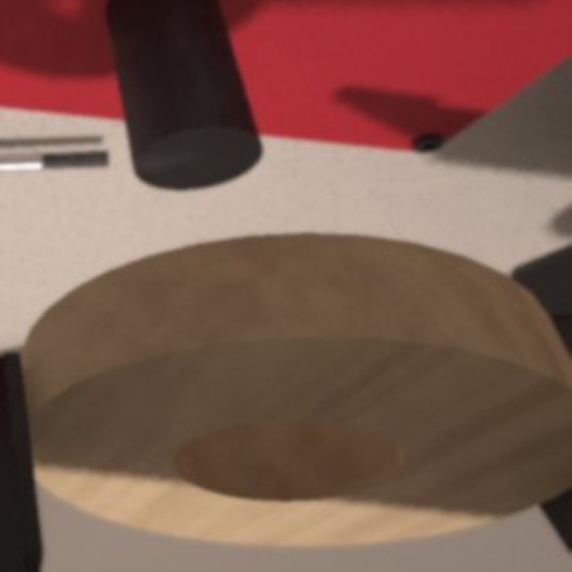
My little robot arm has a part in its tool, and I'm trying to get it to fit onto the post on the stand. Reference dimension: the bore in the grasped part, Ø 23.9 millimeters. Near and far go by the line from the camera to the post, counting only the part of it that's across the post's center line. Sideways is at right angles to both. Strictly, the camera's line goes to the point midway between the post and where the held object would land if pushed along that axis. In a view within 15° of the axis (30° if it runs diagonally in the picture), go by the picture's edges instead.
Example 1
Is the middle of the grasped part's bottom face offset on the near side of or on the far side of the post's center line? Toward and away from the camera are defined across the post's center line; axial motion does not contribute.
near side

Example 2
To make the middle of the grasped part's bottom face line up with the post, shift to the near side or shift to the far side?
far side

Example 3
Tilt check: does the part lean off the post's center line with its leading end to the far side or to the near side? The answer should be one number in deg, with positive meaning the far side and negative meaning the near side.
10.9

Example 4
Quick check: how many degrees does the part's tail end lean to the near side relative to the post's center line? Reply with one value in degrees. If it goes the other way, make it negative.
10.9

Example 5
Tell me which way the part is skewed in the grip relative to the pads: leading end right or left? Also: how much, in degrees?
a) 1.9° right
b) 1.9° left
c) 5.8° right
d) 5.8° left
c

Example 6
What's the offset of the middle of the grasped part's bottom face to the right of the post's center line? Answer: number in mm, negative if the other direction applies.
2

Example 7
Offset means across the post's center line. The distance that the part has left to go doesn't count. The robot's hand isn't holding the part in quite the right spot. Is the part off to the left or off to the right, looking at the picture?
It's off to the right.
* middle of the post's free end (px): (197, 161)
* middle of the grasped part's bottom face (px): (263, 371)
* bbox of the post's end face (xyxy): [133, 127, 263, 190]
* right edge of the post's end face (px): (263, 148)
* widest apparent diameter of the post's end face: 132 px
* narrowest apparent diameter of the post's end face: 60 px
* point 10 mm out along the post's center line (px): (211, 219)
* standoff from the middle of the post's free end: 34 mm
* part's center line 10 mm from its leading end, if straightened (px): (285, 461)
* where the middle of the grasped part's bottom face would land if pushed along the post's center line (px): (204, 136)
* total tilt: 11.0°
